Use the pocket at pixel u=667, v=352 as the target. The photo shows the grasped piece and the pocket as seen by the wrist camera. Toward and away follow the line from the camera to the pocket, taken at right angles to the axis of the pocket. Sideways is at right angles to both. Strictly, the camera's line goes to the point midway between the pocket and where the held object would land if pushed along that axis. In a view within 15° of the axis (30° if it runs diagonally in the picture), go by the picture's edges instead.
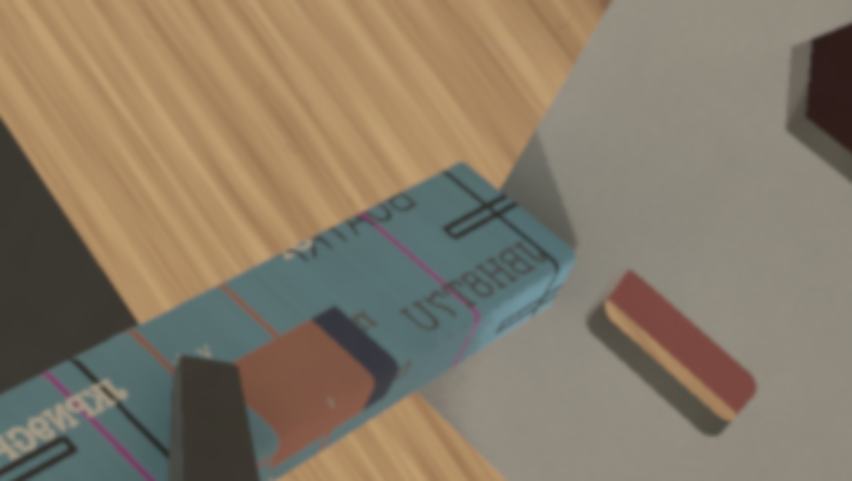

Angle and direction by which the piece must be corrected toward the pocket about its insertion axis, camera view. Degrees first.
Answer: 3° clockwise
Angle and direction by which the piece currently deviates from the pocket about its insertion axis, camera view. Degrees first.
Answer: 3° counterclockwise
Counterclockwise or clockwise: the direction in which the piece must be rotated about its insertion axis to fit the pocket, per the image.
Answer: clockwise
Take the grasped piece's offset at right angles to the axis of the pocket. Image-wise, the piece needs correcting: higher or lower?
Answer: Lower
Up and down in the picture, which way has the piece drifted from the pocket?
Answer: Up
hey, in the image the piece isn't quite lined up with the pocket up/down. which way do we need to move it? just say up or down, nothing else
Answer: down
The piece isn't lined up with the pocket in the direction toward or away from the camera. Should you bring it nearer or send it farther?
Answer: Nearer
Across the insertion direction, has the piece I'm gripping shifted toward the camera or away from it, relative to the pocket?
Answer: It has shifted away from the camera.
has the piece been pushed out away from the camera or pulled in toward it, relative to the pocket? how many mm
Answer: pushed out away from the camera, 8.7 mm
